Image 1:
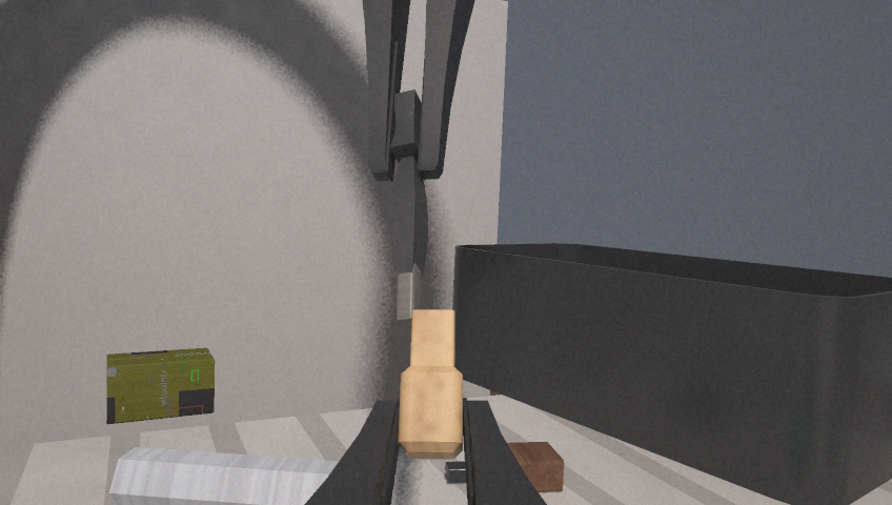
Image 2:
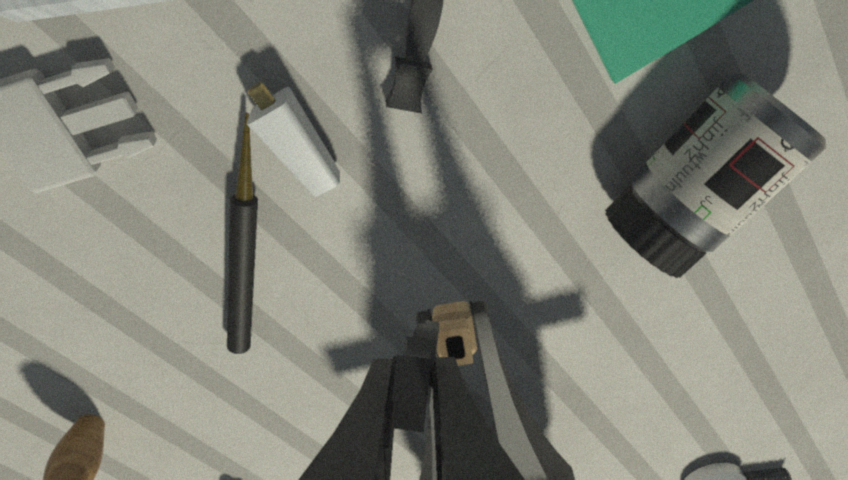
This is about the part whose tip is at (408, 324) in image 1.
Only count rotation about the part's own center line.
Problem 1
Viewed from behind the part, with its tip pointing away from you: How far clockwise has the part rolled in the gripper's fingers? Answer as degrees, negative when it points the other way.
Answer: 8
